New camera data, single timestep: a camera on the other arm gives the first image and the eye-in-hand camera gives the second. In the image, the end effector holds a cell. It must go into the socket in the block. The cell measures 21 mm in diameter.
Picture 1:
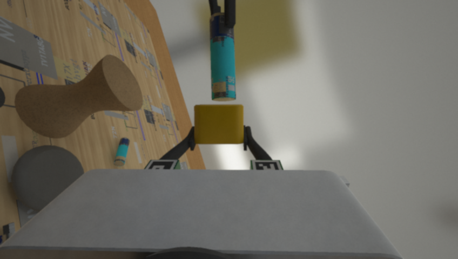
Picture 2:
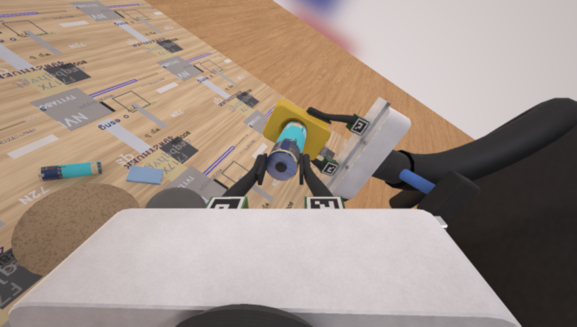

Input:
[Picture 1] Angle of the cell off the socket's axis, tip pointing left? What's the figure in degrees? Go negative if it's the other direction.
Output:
-1
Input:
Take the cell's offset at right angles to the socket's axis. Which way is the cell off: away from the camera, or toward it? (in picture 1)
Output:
toward
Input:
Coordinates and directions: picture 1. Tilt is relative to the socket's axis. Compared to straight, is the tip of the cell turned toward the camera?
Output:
Yes
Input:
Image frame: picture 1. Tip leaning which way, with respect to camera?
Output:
Toward the camera.
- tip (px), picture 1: (223, 99)
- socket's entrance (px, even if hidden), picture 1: (221, 105)
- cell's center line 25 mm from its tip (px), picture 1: (223, 70)
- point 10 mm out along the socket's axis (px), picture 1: (221, 94)
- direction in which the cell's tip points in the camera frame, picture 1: [0.03, 1.00, -0.03]
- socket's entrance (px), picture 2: (292, 132)
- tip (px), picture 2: (295, 132)
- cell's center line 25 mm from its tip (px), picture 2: (291, 142)
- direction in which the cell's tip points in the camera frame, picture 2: [0.15, -0.40, 0.90]
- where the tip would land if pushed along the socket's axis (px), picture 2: (295, 131)
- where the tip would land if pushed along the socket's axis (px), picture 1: (223, 105)
